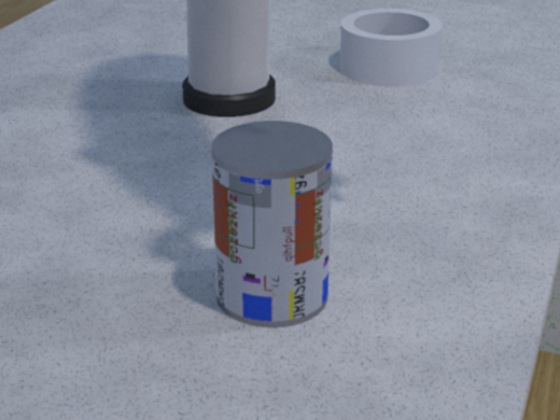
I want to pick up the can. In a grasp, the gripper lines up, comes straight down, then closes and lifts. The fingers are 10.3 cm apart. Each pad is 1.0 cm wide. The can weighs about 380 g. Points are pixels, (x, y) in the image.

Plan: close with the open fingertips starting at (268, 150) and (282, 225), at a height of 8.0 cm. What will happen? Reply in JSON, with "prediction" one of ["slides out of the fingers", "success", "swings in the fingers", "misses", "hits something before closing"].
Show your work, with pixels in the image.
Way in: clear.
The fingers overlap it by 3.0 cm from their tips.
Width at the pads: 7.3 cm
Once gripped, the pads press on it head-on.
Weight: about 380 g
Center of mass: (272, 223), 0.2 cm horizontally from the middle of where it's gripped
The pads can hold that.
Answer: {"prediction": "success"}
